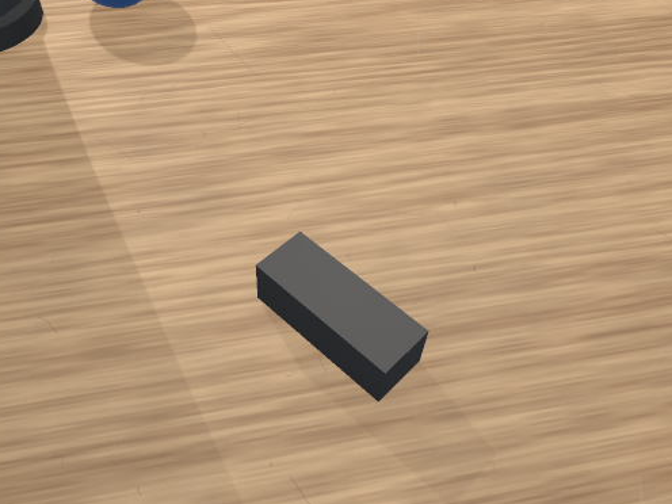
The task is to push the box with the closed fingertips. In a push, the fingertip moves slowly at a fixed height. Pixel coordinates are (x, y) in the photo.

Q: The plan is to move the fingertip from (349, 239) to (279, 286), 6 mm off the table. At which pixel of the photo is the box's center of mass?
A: (337, 313)

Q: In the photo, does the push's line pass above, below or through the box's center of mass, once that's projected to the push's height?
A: Above it

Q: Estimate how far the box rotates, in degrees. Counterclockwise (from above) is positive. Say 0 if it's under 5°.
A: 28
